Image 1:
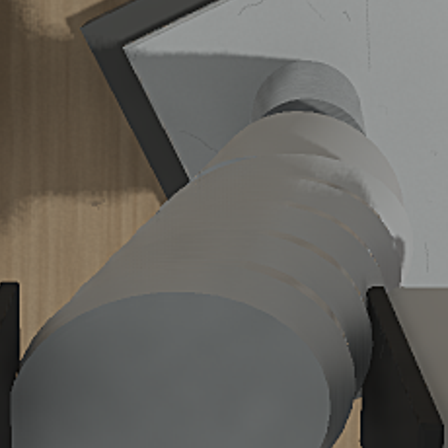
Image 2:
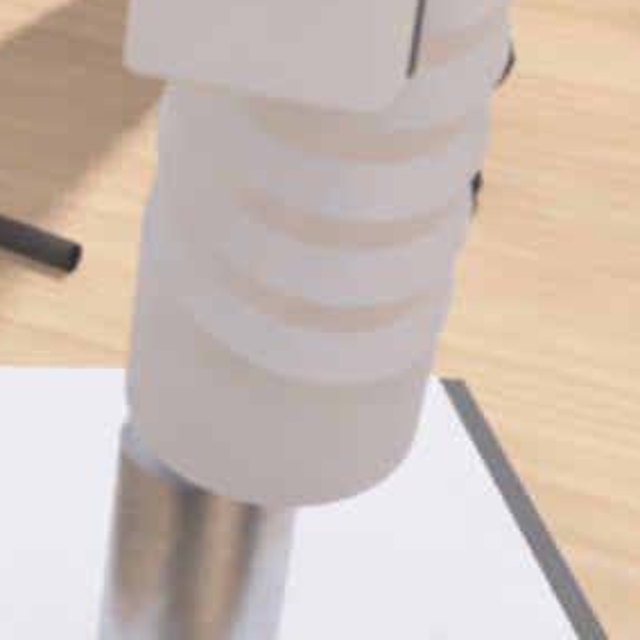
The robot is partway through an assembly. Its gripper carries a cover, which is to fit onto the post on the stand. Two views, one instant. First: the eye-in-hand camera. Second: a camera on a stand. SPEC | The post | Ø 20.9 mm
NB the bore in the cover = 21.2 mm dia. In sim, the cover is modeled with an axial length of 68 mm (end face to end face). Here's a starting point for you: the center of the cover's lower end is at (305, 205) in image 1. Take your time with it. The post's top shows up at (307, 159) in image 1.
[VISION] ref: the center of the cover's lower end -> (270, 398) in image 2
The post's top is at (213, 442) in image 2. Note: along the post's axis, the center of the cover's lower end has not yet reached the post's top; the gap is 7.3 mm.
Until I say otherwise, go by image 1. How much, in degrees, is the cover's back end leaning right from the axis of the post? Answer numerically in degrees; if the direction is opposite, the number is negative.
-14
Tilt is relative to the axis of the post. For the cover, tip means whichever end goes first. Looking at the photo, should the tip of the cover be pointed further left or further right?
It should be pointed further left.
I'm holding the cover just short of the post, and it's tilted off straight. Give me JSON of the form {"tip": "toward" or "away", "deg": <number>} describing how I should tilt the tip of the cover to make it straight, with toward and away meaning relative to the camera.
{"tip": "away", "deg": 3}
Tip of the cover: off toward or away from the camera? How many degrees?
Toward, 3°
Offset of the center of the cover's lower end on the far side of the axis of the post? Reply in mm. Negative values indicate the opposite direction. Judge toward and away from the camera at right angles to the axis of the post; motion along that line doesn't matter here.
5.8
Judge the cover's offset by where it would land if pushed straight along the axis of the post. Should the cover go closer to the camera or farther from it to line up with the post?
Closer
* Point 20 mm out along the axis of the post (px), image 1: (307, 194)
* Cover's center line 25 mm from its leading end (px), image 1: (264, 265)
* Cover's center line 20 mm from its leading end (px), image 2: (294, 259)
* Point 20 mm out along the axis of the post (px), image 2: (234, 282)
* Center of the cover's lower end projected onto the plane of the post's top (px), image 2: (262, 455)
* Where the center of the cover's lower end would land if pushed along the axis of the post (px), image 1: (305, 192)
